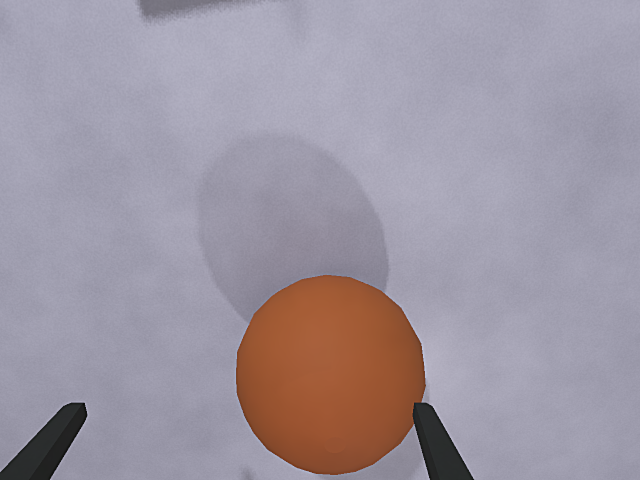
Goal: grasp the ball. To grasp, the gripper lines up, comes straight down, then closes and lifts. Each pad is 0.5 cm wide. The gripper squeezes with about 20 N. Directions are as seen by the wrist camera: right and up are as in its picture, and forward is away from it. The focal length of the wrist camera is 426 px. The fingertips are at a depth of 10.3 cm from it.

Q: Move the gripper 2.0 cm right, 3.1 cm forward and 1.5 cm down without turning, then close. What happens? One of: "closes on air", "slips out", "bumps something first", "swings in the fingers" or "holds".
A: slips out

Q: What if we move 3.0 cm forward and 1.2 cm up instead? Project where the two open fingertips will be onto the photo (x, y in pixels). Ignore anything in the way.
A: (139, 332) and (392, 333)

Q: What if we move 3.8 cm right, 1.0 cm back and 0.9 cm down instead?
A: (237, 469) and (593, 468)

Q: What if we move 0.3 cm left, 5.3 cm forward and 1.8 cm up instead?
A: (156, 302) and (373, 304)

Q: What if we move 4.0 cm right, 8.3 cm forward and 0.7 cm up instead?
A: (282, 316) and (462, 317)

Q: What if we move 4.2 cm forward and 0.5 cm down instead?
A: (154, 374) and (386, 375)

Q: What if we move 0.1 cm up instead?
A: (86, 404) and (413, 404)
